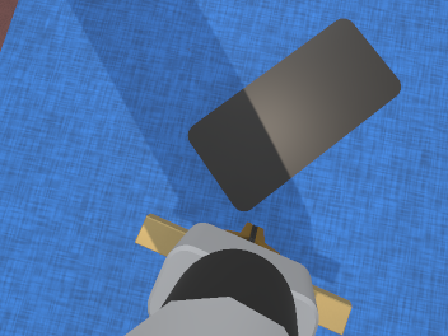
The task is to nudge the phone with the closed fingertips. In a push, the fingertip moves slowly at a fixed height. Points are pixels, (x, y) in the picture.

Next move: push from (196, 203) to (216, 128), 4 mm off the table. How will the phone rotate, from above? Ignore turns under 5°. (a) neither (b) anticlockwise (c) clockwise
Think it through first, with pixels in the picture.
In the picture, it goes mostly up.
The center of mass is at (295, 110).
The push's line passes left of the center of mass.
Pushing up, left of the center of mass, turns it clockwise.
Answer: c
